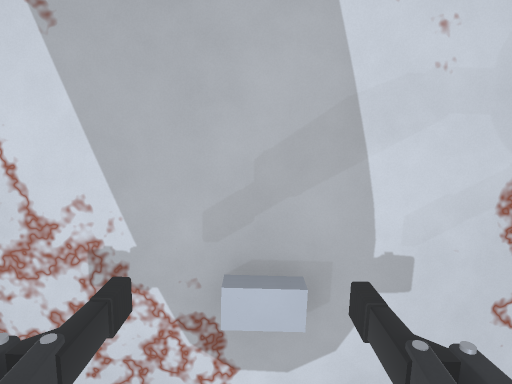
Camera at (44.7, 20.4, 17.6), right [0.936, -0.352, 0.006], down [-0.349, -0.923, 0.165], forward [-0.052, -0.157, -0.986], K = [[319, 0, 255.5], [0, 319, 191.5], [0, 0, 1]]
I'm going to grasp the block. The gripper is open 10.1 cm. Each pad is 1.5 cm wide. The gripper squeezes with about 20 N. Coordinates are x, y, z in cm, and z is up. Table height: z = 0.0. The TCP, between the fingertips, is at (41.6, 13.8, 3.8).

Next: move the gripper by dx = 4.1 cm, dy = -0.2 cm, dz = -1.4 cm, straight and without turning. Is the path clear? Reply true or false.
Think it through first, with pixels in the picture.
Path of the gripper's tip: (241, 296) to (319, 260)
Height above the table: 3.8 cm to 2.3 cm
Nothing is in the way.
Answer: true

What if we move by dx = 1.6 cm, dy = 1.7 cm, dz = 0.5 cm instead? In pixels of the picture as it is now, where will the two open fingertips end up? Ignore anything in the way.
(145, 254) and (375, 259)

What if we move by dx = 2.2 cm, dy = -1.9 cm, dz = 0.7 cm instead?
(189, 322) and (414, 326)

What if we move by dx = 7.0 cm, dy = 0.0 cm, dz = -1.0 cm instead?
(272, 236) and (480, 241)

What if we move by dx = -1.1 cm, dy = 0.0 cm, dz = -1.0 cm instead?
(119, 292) and (323, 296)

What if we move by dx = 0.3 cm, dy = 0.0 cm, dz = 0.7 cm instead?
(132, 300) and (361, 304)

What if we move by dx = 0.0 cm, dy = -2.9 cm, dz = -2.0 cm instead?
(167, 323) and (355, 327)
